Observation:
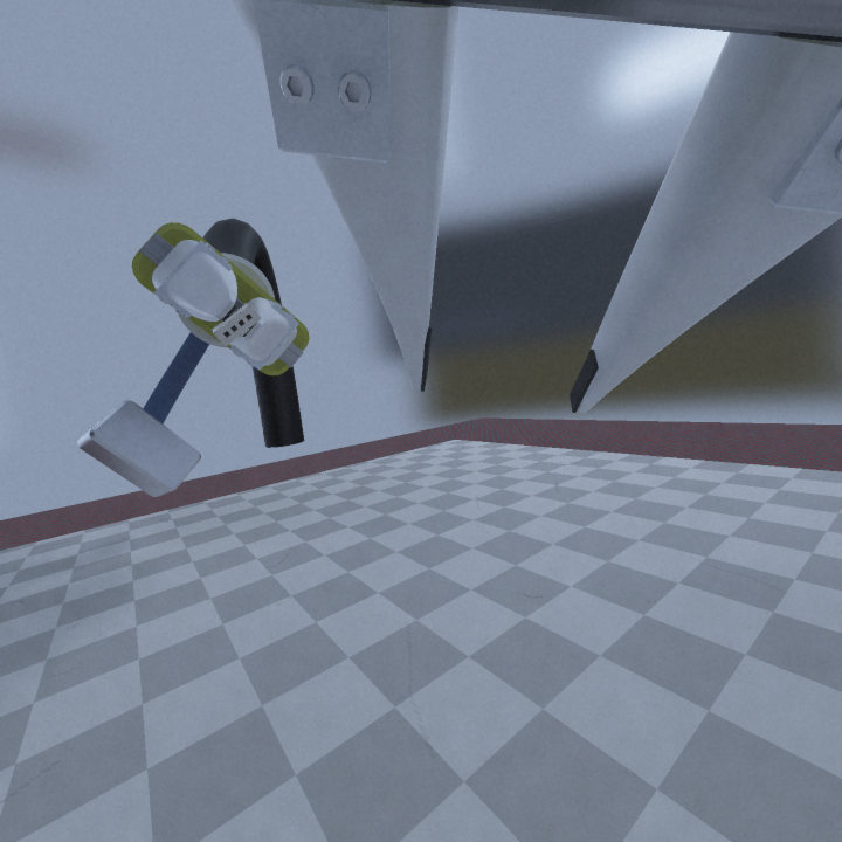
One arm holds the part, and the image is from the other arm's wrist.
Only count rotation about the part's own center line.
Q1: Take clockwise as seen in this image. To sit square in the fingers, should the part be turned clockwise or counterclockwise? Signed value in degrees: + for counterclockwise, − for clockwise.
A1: 11
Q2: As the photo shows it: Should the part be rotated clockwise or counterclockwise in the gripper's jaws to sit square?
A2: Counterclockwise
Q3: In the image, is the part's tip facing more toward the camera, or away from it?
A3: Toward
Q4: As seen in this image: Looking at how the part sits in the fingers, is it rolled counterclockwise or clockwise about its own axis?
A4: Clockwise
